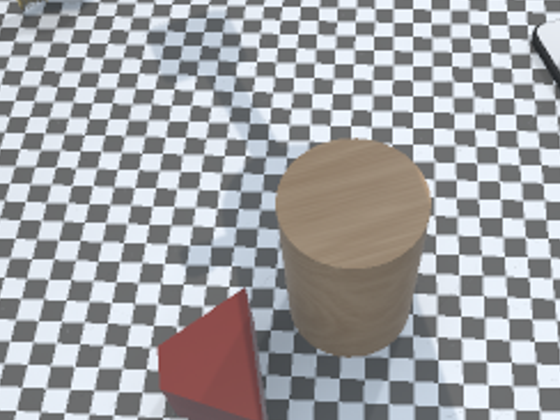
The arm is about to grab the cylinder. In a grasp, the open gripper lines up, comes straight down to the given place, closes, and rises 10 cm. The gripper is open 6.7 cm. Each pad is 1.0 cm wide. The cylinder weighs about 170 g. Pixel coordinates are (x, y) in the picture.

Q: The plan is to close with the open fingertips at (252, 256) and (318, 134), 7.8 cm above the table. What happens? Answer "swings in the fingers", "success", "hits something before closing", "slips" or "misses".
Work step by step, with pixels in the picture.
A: Way in: clear.
The fingers overlap it by 1.3 cm from their tips.
They meet a corner or a slope.
That's too steep for friction to hold.
Answer: slips
